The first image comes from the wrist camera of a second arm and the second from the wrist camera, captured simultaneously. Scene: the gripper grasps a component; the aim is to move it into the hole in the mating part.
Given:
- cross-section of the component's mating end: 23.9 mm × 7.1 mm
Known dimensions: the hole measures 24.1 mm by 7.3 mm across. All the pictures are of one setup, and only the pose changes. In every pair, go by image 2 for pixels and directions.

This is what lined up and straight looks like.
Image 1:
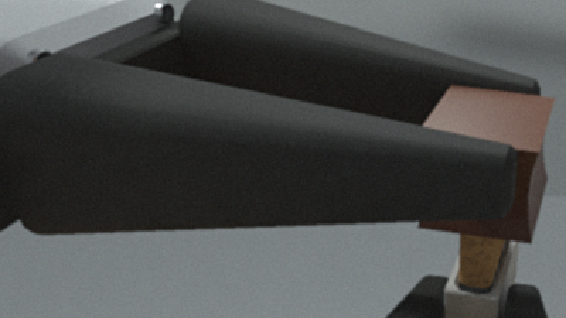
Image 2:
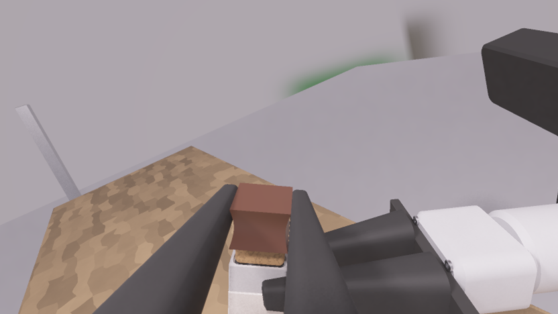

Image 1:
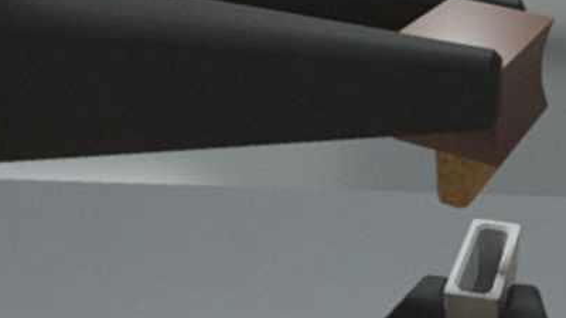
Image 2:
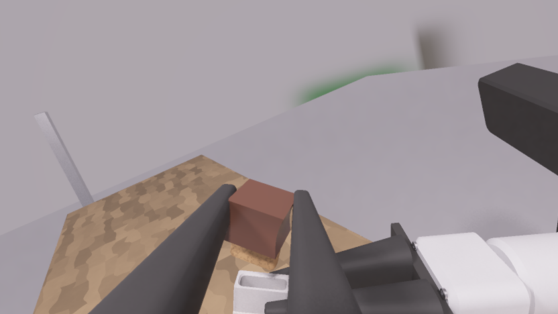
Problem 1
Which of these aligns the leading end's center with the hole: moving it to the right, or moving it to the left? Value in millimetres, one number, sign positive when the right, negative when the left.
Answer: 5.7
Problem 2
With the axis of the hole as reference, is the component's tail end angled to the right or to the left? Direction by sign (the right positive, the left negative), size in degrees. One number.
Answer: 6
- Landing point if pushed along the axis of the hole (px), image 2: (252, 286)
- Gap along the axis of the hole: 17.1 mm

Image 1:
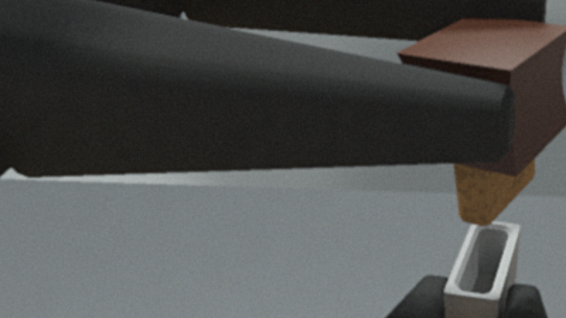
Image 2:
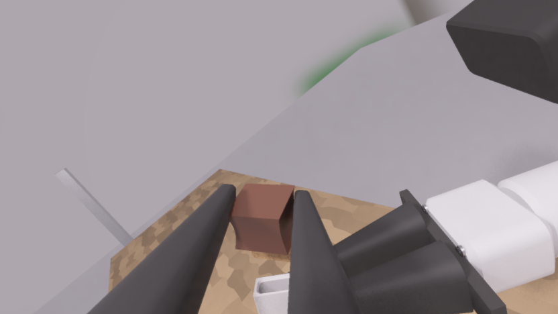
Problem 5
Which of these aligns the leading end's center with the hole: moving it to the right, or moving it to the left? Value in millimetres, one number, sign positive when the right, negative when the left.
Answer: -0.6
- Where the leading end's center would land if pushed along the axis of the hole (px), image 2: (281, 279)
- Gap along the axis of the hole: 16.2 mm

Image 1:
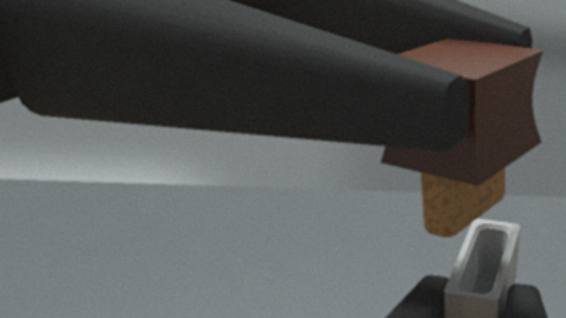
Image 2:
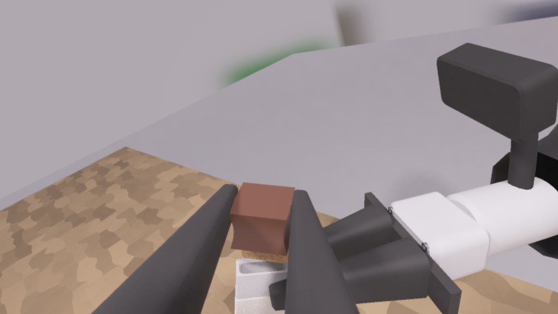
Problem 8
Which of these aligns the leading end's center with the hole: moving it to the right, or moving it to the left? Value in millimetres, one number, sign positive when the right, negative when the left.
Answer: -0.6
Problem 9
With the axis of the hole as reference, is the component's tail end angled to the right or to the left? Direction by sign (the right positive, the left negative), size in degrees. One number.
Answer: -5
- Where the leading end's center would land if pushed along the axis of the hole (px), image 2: (264, 271)
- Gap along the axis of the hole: 10.8 mm
